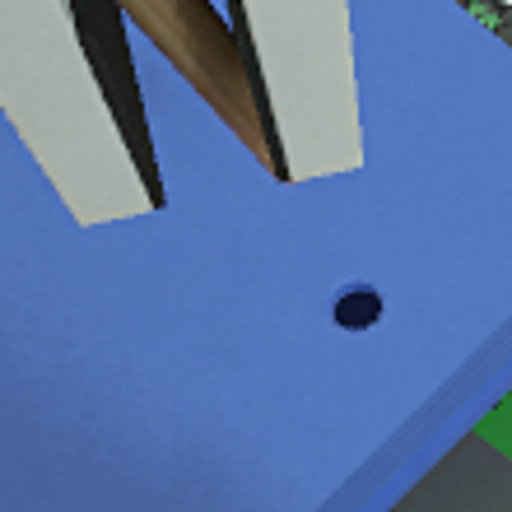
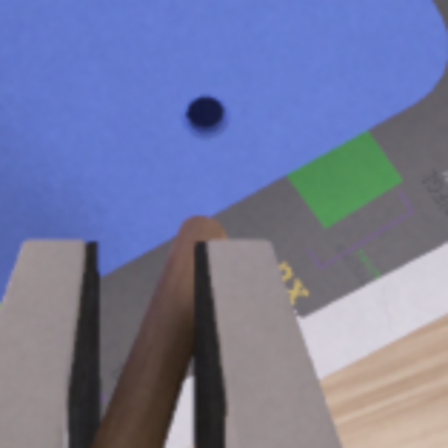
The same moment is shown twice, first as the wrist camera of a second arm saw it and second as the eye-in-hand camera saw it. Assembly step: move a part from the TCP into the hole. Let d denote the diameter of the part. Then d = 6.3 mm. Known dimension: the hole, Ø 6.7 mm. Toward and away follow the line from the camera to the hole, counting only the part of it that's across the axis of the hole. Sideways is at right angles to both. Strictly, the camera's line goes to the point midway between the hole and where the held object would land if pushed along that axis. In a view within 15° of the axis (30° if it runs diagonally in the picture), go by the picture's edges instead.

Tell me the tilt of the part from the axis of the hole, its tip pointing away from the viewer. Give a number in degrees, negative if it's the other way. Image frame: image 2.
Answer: -2.2

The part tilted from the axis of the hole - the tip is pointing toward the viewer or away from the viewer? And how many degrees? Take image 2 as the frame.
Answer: toward, 2.2 degrees

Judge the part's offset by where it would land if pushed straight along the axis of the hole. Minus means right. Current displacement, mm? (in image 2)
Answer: 1 mm

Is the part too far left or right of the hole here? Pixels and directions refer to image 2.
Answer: left
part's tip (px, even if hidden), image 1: (296, 158)
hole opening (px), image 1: (355, 303)
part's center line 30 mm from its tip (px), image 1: (174, 14)
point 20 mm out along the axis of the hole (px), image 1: (330, 231)
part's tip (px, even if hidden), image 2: (203, 233)
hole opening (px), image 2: (205, 116)
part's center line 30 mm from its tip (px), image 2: (148, 389)
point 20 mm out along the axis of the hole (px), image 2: (207, 165)
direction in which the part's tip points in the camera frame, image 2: [0.24, -0.28, 0.93]
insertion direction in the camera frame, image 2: [0.05, -0.24, 0.97]
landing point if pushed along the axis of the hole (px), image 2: (200, 122)
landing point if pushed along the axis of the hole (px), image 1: (350, 312)

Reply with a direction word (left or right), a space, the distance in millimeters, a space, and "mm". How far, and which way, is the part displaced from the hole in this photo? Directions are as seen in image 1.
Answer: left 1 mm

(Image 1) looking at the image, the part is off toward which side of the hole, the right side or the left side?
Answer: the left side
